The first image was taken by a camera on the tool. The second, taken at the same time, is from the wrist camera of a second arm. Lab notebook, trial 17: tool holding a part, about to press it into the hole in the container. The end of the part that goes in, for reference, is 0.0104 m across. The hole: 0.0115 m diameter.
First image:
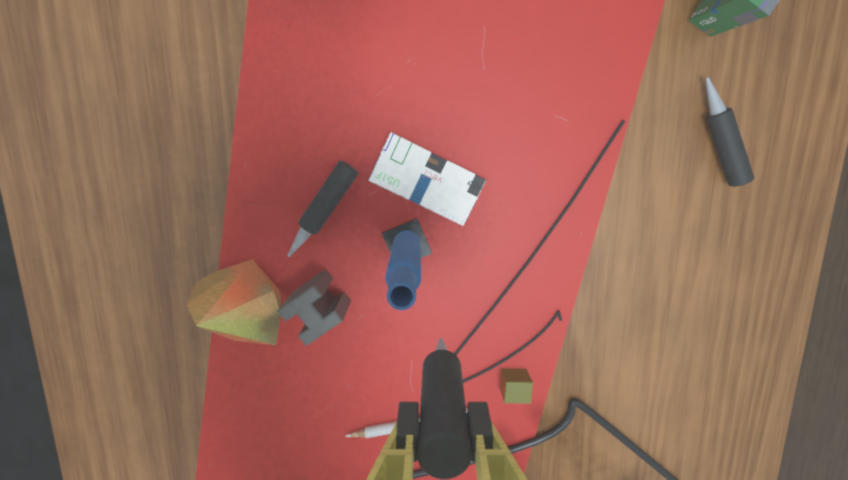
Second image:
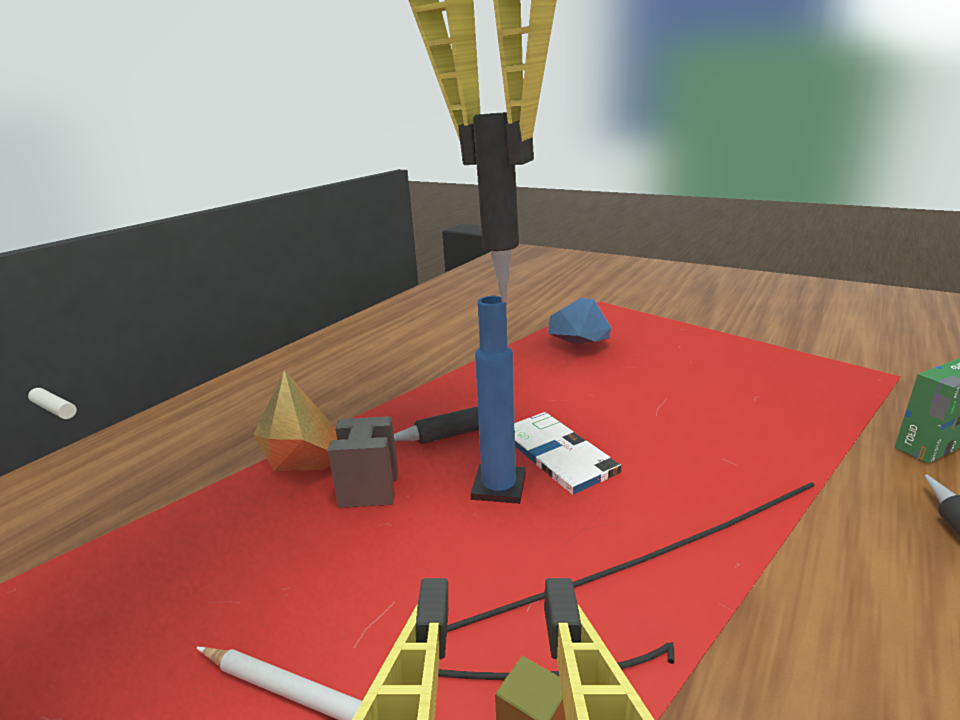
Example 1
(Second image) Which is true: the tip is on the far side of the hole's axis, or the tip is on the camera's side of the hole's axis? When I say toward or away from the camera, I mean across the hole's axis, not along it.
Camera's side
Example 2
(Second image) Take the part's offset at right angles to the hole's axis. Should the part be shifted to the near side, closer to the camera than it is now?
No
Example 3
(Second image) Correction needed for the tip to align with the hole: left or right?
Left
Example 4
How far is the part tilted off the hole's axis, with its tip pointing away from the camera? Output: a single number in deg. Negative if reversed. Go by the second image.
-2
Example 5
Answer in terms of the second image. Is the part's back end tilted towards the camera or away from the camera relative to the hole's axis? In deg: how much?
Away, 2 degrees
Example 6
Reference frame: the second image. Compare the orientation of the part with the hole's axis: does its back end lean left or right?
Left
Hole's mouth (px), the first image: [401, 296]
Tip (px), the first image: [441, 339]
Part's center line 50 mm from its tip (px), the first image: [442, 396]
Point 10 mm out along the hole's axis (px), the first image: [400, 303]
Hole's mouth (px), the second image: [491, 300]
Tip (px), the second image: [504, 301]
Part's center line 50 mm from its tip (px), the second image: [497, 194]
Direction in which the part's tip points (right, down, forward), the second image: [0.08, 0.91, 0.40]
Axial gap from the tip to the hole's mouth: 9 mm
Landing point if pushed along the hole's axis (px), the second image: [504, 318]
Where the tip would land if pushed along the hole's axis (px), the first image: [440, 332]
